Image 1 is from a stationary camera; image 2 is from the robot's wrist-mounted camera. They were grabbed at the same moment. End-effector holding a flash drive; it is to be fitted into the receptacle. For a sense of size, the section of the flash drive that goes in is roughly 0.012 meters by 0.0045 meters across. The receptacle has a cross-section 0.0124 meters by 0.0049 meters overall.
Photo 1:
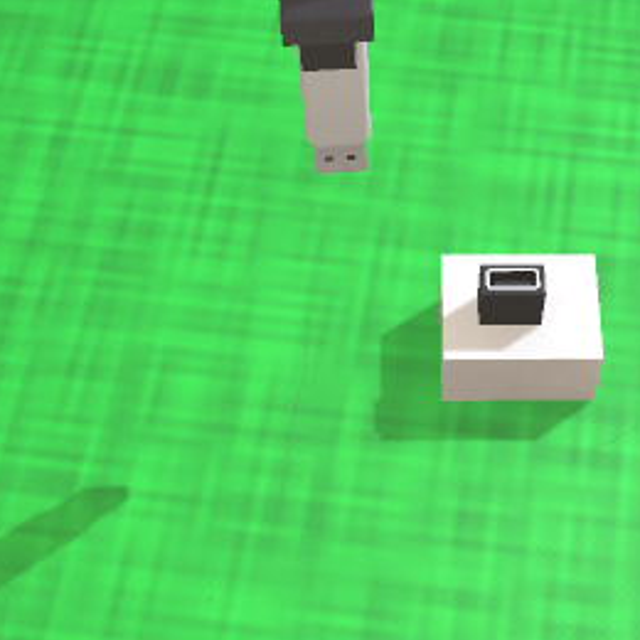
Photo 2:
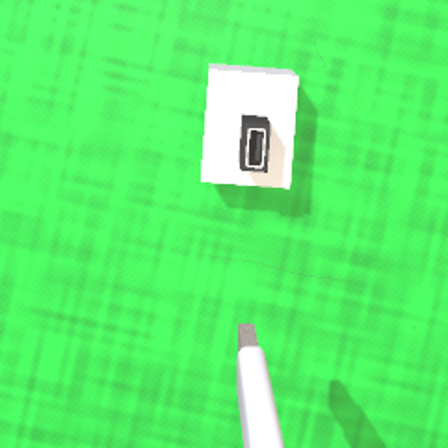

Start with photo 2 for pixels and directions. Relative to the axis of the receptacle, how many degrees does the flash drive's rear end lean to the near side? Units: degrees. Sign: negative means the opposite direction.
-1
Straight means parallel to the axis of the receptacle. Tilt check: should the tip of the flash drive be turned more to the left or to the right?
right
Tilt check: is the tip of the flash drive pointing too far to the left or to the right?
left
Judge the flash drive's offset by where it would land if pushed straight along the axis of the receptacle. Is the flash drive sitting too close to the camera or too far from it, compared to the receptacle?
Too far
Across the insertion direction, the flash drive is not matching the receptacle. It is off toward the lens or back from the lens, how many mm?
Back from the lens, 41.7 mm.
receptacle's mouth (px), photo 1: (512, 279)
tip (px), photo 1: (340, 165)
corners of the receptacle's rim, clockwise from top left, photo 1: (489, 271), (536, 271), (536, 286), (489, 286)
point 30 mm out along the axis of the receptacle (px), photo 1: (521, 207)
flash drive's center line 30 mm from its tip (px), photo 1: (334, 80)
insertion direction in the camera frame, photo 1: [0.00, 0.46, 0.89]
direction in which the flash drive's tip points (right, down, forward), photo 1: [0.01, 0.42, 0.91]
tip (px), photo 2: (246, 344)
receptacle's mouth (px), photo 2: (255, 147)
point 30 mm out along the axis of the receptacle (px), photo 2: (263, 174)
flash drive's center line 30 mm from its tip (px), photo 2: (259, 427)
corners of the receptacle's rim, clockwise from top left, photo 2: (250, 129), (264, 131), (261, 165), (247, 164)
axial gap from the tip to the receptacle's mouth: 42.9 mm
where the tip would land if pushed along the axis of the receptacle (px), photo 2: (239, 270)
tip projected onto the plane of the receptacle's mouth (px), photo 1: (347, 271)
